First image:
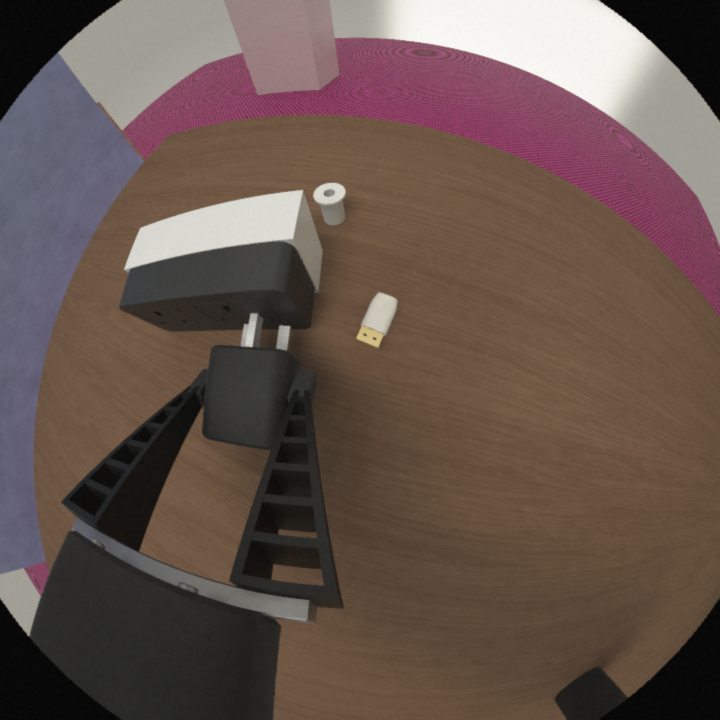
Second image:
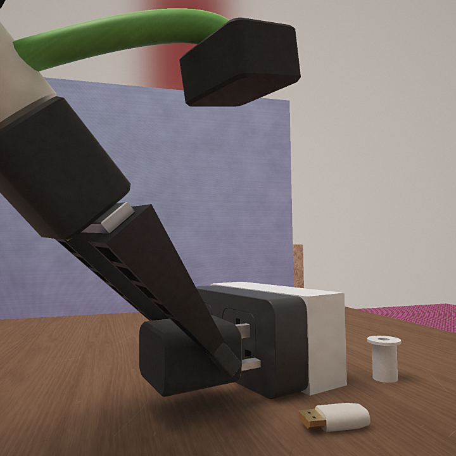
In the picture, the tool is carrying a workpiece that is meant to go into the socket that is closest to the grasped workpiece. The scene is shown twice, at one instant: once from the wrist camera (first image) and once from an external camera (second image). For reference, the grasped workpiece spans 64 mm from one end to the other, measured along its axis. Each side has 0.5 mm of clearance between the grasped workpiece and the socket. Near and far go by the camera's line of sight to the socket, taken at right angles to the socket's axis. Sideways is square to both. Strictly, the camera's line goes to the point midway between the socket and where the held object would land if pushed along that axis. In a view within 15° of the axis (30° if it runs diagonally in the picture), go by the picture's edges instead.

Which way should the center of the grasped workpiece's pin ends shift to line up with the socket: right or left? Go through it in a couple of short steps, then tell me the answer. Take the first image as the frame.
Tip at (262, 319), socket at (234, 313)
Gap along the axis ≈ 4.2 mm
Pushed straight in, it lands at (263, 312)
Its miss has a component of 27.8 px right
Scale that way ≈ 1.76 px/mm
Offset = 27.8 / 1.76 = 15.8 mm
Answer: left
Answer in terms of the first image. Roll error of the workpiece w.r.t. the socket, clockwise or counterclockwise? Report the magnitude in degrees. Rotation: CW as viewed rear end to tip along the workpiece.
clockwise, 3°
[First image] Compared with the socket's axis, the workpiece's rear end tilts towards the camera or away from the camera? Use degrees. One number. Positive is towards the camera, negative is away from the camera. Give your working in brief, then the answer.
If it were straight, the workpiece would be seen about 73° from end-on
It's seen about 74° from end-on
Its rear end leans 74 - 73 = 1° away from the camera, so its tip points towards the camera
Answer: -1
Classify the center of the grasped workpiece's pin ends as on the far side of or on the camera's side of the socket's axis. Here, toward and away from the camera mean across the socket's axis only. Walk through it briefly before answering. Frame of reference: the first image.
The first image: tip at (262, 319), socket at (234, 313)
The second image: tip at (248, 342), socket at (238, 336)
Let g be the gap along the axis, d the offset away from the first image's camera, and s the offset to the right in the first image
s ≈ 15.8 mm
In the first image it looks 1.0 mm out along the axis: 0.95 g + 0.31 d - 0.02 s = 1.0
In the second image it looks 4.4 mm across the axis (down is positive): 0.73 d + 0.69 s = 4.4
Solving: g = 4.3 mm, d = -8.9 mm
Answer: camera's side
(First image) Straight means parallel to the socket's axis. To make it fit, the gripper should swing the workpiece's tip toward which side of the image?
Left
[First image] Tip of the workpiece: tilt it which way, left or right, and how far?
2° to the left
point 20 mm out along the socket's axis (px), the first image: (229, 348)
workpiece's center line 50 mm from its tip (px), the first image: (250, 414)
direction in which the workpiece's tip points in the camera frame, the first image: [0.07, -0.98, 0.18]
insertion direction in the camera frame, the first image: [0.03, -0.98, 0.18]
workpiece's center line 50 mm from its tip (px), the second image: (174, 353)
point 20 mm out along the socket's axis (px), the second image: (212, 340)
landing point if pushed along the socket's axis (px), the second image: (254, 341)
